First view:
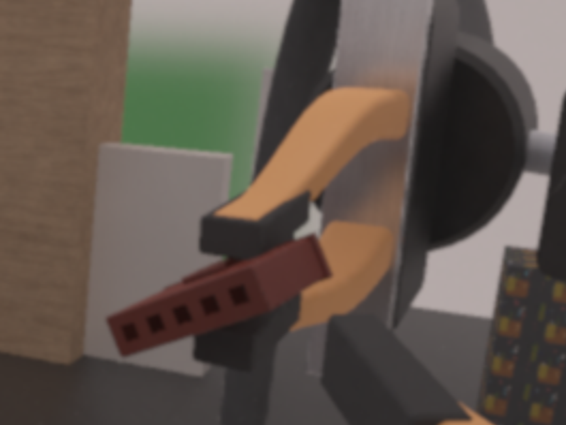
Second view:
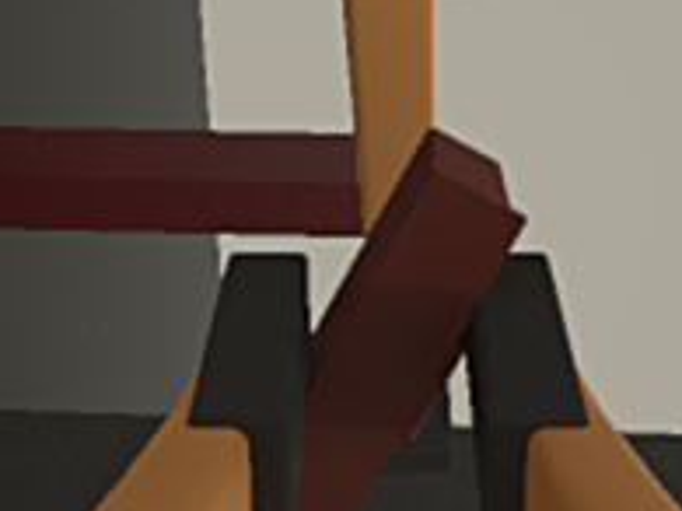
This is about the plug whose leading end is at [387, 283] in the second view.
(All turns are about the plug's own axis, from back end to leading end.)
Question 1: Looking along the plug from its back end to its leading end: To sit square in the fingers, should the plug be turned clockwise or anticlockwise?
anticlockwise
